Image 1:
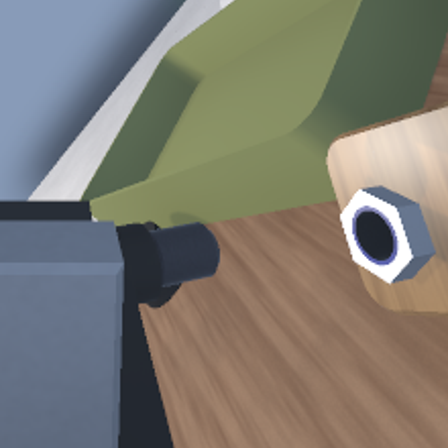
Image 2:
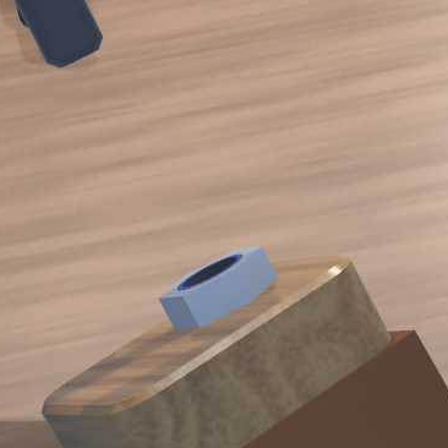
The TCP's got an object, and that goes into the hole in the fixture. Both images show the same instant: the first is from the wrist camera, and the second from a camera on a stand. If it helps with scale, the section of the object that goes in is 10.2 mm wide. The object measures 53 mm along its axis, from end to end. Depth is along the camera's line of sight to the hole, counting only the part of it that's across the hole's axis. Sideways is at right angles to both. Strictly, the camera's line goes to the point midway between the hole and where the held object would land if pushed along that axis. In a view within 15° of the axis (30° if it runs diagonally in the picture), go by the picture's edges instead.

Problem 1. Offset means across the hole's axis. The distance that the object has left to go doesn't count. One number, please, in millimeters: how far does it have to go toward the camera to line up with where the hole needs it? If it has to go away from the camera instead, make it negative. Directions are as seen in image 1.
-4 mm
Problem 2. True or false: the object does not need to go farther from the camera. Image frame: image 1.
False
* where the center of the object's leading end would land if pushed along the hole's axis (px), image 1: (382, 215)
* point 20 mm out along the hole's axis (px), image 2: (154, 169)
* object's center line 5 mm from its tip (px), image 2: (65, 31)
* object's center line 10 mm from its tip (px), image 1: (164, 257)
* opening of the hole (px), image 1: (374, 235)
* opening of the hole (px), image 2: (209, 272)
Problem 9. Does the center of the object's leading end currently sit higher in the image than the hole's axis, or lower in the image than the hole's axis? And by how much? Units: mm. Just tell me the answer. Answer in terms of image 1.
higher, 4 mm
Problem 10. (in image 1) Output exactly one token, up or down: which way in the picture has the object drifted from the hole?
up
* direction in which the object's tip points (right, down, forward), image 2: [0.42, 0.88, 0.20]
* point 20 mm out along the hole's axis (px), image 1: (298, 250)
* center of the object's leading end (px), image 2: (79, 58)
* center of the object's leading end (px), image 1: (210, 247)
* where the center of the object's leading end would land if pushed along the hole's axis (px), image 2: (200, 283)
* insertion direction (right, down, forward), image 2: [0.44, 0.87, 0.23]
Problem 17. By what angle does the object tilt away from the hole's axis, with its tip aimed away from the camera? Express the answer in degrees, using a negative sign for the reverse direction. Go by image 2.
-2
